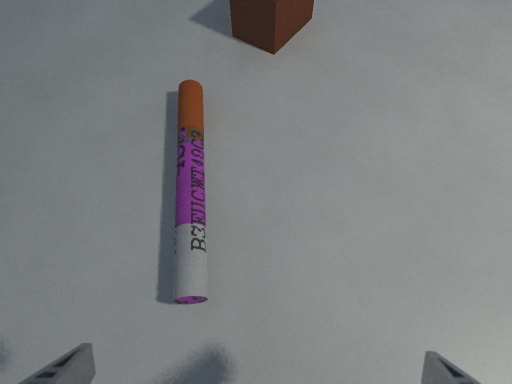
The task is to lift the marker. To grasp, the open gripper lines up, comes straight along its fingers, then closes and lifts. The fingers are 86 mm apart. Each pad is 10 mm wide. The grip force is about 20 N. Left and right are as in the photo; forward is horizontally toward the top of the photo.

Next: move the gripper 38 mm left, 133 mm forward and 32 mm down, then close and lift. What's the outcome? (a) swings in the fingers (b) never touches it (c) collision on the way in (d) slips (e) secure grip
b
